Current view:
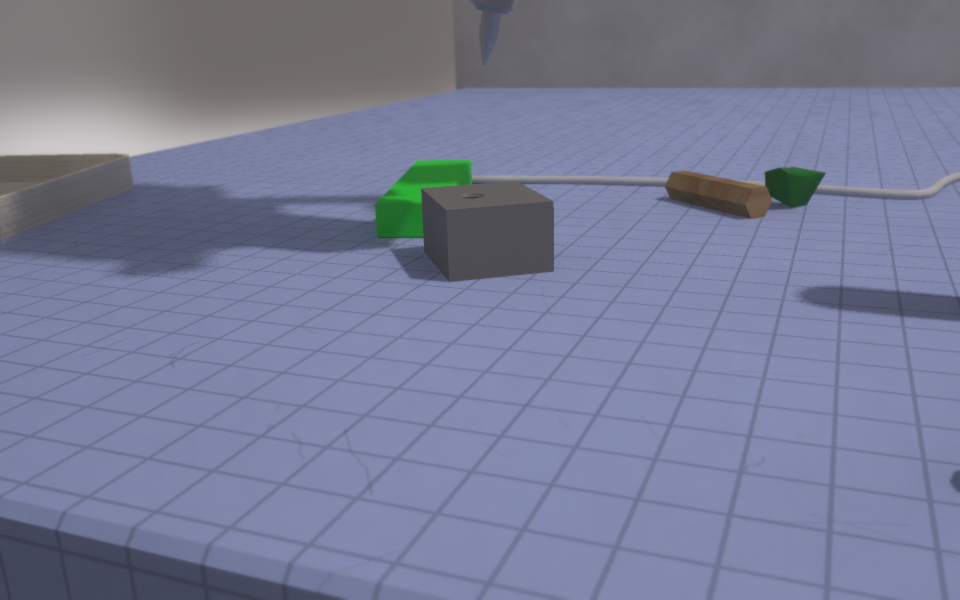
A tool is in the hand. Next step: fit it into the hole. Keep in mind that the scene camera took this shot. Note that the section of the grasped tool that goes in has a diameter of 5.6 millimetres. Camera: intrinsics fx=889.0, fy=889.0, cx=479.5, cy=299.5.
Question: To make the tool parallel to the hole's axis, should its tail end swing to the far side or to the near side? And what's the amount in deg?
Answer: far side, 4°
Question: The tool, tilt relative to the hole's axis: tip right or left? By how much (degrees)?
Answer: left, 10°
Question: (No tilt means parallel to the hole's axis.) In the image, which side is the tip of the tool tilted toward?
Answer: Left
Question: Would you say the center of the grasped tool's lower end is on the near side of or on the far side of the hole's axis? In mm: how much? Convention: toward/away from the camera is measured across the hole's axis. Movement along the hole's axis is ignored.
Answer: far side, 17 mm
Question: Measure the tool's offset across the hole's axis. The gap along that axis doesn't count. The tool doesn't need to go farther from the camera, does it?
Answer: No, it doesn't.
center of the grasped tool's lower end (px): (484, 64)
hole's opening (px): (470, 195)
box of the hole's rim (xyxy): [458, 193, 481, 197]
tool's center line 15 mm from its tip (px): (491, 12)
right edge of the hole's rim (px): (481, 195)
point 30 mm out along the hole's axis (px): (466, 90)
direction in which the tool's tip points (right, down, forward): [-0.14, 0.92, 0.36]
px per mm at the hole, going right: 3.4
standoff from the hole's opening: 36 mm
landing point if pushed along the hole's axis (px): (487, 185)
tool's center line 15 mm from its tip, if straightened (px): (482, 11)
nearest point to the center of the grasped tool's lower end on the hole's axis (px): (465, 68)
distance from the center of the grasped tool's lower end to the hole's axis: 17 mm
